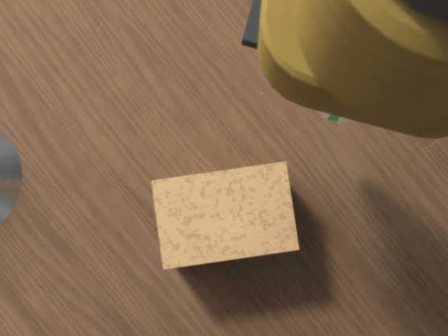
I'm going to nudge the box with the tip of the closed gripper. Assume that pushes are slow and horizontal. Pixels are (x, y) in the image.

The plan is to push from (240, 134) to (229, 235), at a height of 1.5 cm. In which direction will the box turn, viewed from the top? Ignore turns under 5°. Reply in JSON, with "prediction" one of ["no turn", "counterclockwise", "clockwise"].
{"prediction": "clockwise"}
